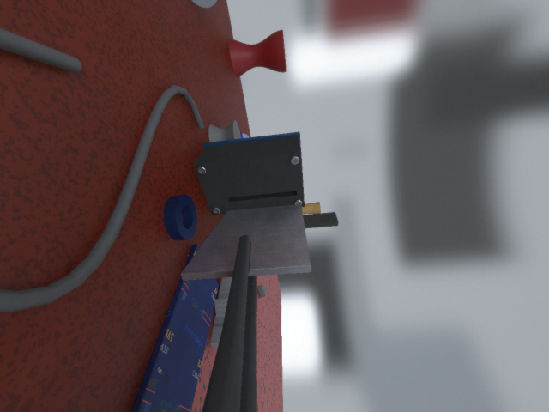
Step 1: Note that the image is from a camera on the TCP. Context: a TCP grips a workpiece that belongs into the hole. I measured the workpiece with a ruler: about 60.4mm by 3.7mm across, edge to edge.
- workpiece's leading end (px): (264, 209)
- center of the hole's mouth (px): (261, 196)
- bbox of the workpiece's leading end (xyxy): [227, 204, 301, 214]
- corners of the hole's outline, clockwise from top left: (227, 197), (296, 191), (296, 195), (228, 202)
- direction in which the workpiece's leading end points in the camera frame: [0.05, -0.33, 0.94]
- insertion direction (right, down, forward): [0.00, -0.59, 0.81]
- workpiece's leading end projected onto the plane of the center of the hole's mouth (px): (265, 196)
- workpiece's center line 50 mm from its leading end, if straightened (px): (260, 256)

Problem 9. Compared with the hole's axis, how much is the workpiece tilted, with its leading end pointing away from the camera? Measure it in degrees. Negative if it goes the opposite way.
16

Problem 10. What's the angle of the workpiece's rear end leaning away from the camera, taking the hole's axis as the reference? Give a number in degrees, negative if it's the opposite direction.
-16

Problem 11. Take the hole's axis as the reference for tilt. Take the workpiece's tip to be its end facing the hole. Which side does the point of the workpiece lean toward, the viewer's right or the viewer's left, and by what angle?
The viewer's right, 4°

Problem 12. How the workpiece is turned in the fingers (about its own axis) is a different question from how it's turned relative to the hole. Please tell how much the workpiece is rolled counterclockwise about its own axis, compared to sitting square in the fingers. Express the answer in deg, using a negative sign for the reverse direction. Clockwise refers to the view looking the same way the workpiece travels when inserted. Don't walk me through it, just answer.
0
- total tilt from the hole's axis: 17 deg
